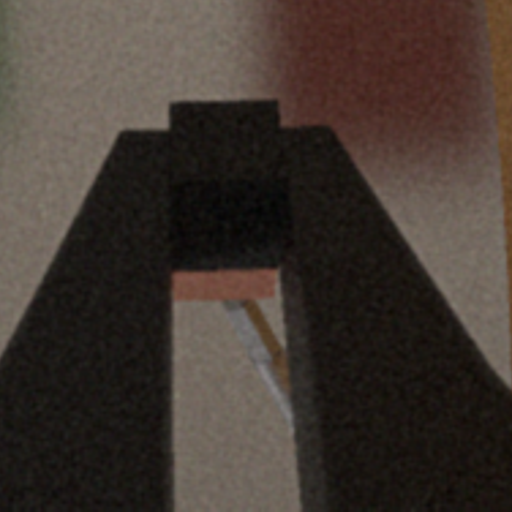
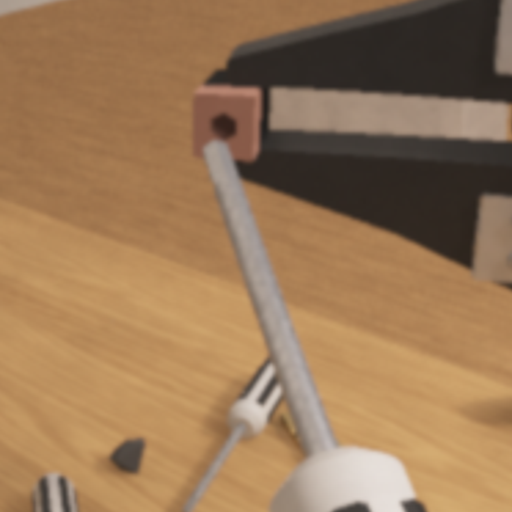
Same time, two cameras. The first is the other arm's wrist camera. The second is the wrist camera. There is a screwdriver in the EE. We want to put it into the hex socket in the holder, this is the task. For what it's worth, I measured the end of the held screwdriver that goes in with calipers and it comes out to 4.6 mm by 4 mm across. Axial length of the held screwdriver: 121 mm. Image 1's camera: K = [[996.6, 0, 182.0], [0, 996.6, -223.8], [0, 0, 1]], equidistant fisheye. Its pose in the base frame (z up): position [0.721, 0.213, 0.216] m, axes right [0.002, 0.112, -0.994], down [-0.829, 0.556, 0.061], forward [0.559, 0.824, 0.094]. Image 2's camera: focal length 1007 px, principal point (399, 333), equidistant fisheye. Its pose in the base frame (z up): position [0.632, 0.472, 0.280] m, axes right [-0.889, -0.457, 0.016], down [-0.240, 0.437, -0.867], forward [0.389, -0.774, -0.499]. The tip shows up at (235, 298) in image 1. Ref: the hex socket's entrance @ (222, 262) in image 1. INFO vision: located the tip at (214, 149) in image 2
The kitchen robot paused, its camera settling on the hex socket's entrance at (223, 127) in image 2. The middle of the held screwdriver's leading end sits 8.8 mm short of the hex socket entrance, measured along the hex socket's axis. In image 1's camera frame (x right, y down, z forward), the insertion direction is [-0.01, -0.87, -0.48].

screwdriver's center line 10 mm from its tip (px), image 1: (265, 351)
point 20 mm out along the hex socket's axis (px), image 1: (219, 339)
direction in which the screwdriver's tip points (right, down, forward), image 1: [-0.41, -0.91, -0.09]
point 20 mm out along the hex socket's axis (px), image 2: (202, 156)
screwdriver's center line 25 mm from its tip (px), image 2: (249, 251)
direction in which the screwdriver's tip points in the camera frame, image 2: [-0.34, -0.74, 0.59]
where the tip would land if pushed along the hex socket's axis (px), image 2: (223, 137)
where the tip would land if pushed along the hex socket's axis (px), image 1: (237, 262)
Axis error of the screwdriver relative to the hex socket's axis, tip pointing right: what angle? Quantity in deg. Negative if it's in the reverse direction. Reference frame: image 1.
-25
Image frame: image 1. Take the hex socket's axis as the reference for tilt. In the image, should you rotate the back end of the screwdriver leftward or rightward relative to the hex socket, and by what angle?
Leftward, 25°
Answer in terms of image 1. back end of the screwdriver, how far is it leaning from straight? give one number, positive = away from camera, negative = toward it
-22°
